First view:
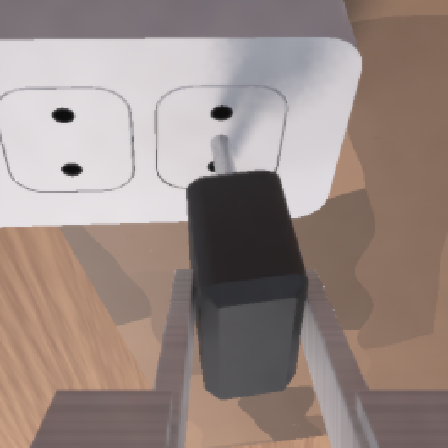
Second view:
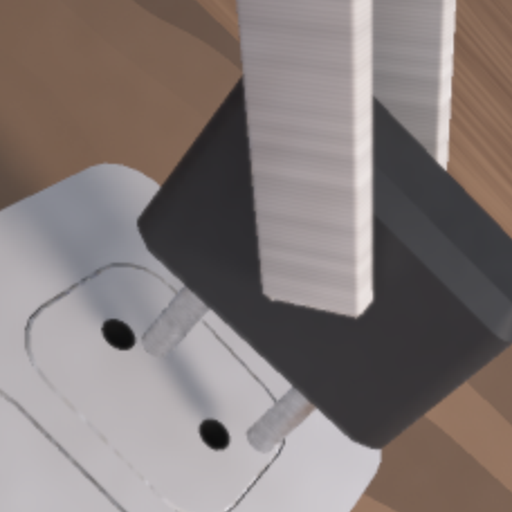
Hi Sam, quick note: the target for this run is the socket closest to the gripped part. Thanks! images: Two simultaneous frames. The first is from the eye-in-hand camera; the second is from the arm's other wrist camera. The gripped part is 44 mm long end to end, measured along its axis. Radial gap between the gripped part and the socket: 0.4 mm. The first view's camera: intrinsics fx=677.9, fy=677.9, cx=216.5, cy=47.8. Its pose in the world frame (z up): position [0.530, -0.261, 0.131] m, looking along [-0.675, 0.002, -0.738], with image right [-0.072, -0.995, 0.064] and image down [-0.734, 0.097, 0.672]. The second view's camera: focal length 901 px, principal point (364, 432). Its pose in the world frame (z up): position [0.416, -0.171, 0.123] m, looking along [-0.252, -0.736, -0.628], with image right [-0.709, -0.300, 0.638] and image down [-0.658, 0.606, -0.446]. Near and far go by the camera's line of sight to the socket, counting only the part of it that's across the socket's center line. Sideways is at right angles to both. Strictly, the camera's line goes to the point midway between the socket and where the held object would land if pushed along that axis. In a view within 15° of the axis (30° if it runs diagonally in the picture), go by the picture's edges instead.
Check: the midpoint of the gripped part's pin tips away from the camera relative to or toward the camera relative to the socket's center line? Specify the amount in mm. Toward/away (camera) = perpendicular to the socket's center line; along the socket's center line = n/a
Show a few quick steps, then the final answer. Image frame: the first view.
The first view: tip at (219, 168), socket at (219, 140)
The second view: tip at (206, 395), socket at (167, 385)
Let g be the gap along the axis, d the offset away from the first view's camera, and s the offset to the right in the first view
s ≈ -0.5 mm
In the first view it looks 6.2 mm out along the axis: 0.77 g + 0.64 d = 6.2
In the second view it looks 4.6 mm across the axis (down is positive): 1.0 d - 0.07 s = 4.6
Solving: g = 4.3 mm, d = 4.6 mm
Final answer: 4.6 mm away
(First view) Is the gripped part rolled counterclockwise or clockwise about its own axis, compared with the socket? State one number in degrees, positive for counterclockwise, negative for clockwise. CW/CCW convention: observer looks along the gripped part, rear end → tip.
3
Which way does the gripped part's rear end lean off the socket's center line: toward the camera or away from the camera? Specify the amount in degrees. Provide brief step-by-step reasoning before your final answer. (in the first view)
Tip at (219, 168)
30 mm back along its center line: (241, 284)
If it were straight, that would be at (229, 289)
The difference has a component of 3.5 px toward the camera
At about 2.52 px/mm, that's 3.5 / 2.52 = 1.4 mm
Its rear end leans asin(1.4 / 30) = 3° that way, so its tip points away from the camera
Final answer: 3 degrees toward
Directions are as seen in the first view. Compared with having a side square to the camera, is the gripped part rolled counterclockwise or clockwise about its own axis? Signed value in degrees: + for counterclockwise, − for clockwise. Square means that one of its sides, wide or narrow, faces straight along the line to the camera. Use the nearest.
-7
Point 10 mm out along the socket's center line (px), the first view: (222, 175)
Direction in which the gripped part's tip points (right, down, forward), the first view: [-0.14, -0.63, 0.77]
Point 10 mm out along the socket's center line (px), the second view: (205, 349)
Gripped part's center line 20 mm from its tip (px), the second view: (291, 307)
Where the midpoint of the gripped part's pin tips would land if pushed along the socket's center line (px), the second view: (190, 409)
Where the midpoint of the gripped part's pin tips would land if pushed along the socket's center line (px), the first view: (218, 153)
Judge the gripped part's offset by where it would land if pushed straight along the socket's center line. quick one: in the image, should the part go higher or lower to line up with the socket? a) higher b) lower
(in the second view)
a
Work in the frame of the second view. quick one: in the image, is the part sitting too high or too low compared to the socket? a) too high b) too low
b
